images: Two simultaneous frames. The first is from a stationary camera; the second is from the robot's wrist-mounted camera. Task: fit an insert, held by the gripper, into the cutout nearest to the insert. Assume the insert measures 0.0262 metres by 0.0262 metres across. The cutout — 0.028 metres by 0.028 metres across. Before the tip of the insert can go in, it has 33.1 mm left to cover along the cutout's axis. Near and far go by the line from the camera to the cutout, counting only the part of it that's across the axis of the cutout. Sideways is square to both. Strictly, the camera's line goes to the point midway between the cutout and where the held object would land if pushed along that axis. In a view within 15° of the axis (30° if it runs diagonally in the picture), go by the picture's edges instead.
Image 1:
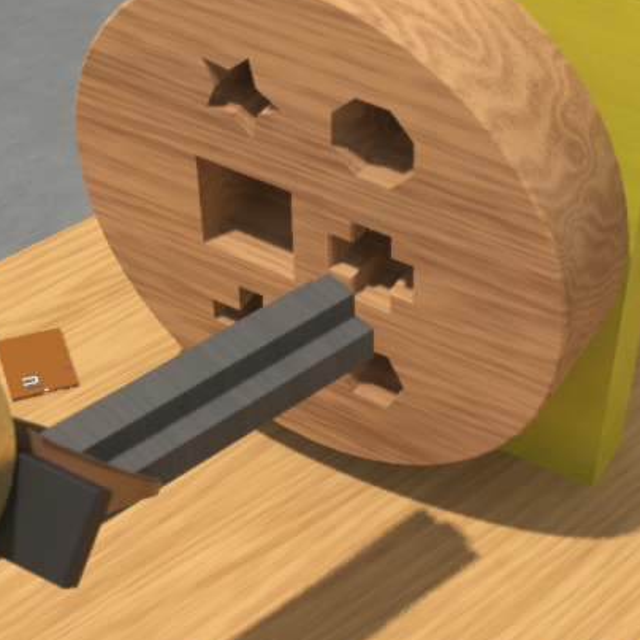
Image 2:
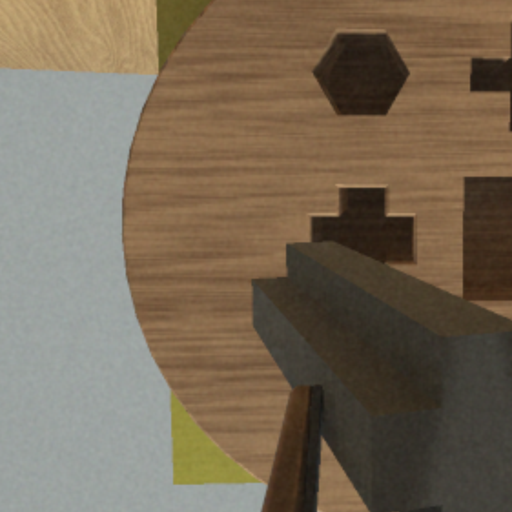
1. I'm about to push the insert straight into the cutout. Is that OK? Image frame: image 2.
Not yet. Swing the insert's rear end 17° left, pivoting on its tip. Shift the insert 10 mm right and 10 mm toward the top of the picture. Then push it straight in.
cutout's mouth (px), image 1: (370, 268)
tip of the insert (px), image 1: (342, 318)
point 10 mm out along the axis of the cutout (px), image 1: (353, 287)
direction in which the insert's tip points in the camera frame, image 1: [0.72, -0.48, 0.51]
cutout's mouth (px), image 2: (362, 239)
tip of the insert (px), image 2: (310, 299)
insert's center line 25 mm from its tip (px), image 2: (335, 319)
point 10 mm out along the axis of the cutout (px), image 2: (360, 243)
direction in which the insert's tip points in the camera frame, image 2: [-0.36, -0.11, 0.93]
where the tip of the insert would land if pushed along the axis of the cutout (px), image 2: (324, 277)
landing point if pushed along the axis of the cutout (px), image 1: (401, 253)

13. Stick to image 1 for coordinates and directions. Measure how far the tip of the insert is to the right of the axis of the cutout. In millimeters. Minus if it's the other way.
+4
